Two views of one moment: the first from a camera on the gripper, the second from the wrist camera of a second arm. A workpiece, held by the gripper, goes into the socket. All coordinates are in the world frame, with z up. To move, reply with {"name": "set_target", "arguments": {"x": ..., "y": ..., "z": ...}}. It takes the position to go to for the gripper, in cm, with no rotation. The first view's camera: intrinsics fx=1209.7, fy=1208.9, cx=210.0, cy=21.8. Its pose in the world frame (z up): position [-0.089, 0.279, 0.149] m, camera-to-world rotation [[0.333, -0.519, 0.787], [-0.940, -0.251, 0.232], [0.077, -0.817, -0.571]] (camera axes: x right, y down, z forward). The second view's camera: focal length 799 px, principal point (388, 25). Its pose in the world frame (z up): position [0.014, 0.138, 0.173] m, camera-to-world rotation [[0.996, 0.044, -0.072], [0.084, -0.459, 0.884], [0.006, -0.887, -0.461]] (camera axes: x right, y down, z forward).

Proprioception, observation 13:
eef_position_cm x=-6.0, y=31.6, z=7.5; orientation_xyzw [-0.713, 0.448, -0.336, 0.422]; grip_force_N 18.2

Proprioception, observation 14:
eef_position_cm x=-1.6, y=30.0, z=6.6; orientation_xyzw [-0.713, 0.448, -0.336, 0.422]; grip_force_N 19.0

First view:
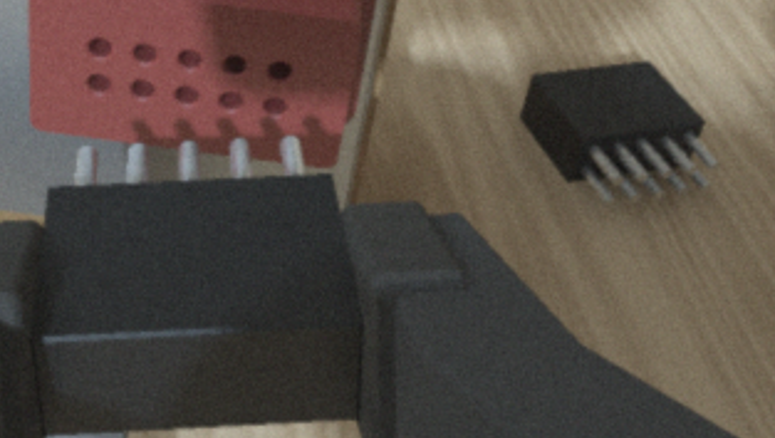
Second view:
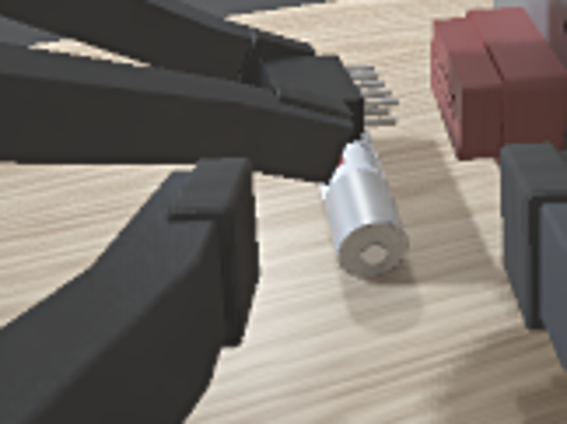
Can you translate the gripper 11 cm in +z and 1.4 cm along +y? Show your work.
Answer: Now at x=-1.6, y=30.0, z=6.6
Move by x=0.0, y=1.4, z=11.0
x: -1.6 + 0.0 = -1.6
y: 30.0 + 1.4 = 31.4
z: 6.6 + 11.0 = 17.6
=> {"name": "set_target", "arguments": {"x": -1.6, "y": 31.4, "z": 17.6}}

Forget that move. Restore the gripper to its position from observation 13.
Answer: {"name": "set_target", "arguments": {"x": -6.0, "y": 31.6, "z": 7.5}}
